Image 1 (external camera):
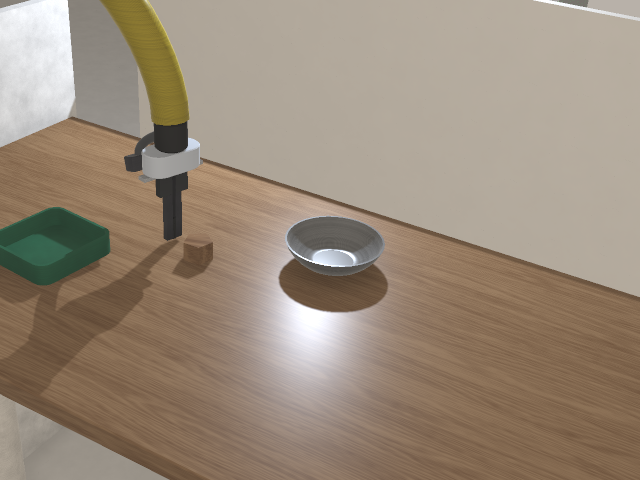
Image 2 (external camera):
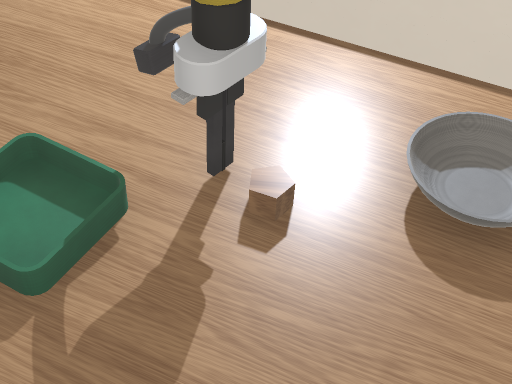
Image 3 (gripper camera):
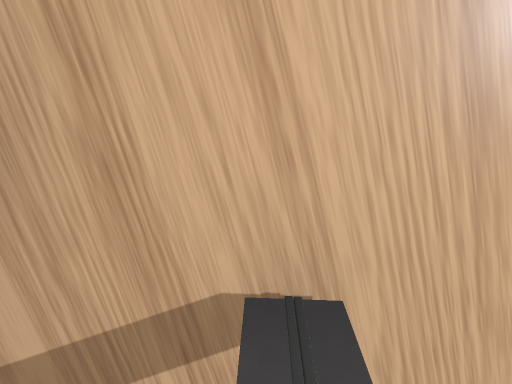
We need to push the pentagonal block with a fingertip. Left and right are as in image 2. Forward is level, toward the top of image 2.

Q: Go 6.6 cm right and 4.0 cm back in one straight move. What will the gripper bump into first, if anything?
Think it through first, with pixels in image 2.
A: Path of the gripper's tip: (220, 168) to (289, 199)
Height above the table: 0.5 cm to 0.5 cm
After 3.6 cm, a finger hits the pentagonal block at (251, 169).
Answer: The pentagonal block
